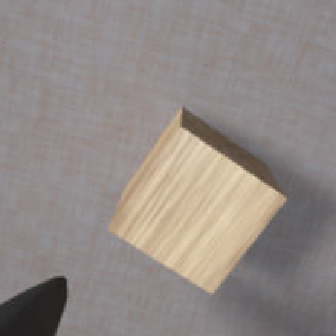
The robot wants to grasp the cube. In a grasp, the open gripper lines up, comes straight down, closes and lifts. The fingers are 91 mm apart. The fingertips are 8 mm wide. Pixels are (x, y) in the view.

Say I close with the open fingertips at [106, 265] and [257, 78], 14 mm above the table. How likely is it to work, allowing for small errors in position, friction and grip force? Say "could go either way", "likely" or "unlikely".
likely
